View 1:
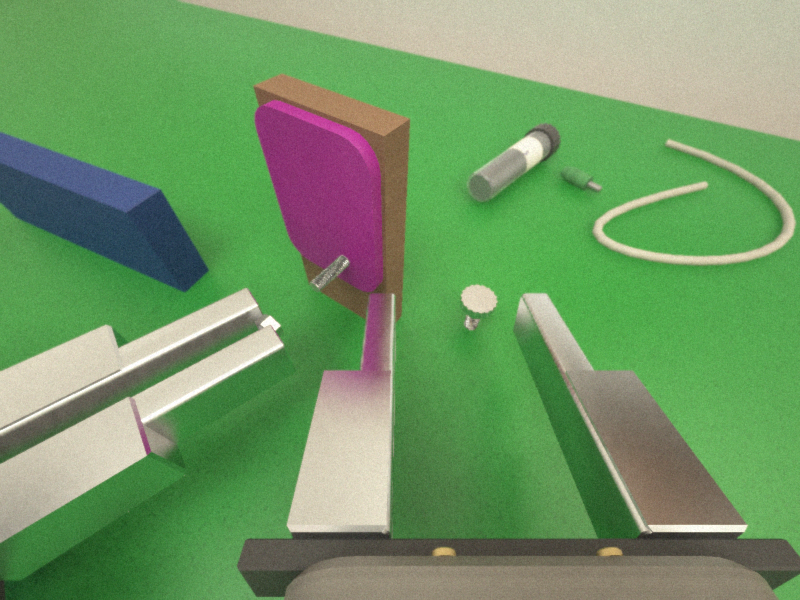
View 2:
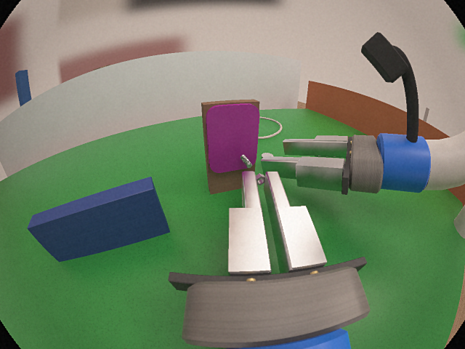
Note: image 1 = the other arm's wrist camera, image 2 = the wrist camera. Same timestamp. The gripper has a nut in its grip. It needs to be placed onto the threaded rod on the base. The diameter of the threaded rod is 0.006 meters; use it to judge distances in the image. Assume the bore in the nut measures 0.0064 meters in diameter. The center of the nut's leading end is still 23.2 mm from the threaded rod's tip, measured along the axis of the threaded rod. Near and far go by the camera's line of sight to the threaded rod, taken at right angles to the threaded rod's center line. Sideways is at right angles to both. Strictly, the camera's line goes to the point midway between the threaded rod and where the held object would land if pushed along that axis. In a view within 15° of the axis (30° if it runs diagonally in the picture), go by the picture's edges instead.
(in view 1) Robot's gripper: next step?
It's lined up and straight, so push it straight on.
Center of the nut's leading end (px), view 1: [274, 323]
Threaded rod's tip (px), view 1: [314, 287]
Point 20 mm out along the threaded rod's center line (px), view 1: [280, 317]
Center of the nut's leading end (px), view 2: [258, 177]
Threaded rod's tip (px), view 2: [249, 165]
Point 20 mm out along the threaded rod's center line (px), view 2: [257, 176]
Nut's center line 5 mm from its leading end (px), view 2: [260, 180]
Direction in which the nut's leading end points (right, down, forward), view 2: [-0.30, -0.54, 0.78]
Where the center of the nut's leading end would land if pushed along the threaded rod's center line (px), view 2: [249, 165]
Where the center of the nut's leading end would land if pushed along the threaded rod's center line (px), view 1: [314, 287]
